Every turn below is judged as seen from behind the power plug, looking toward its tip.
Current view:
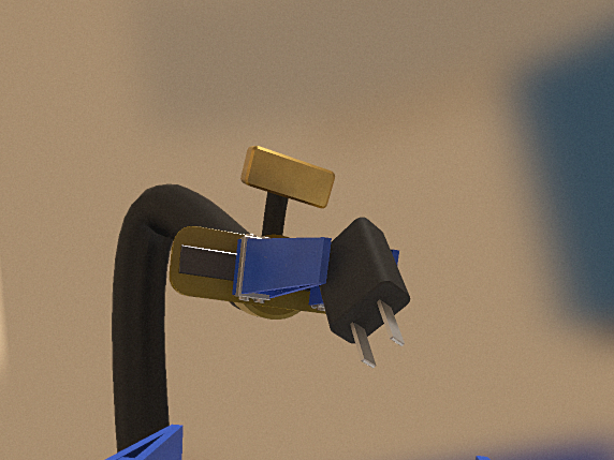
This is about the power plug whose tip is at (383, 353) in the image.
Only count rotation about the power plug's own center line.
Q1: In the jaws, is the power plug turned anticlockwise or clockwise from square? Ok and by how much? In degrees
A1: 28 degrees anticlockwise
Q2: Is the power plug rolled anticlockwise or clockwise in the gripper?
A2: Anticlockwise
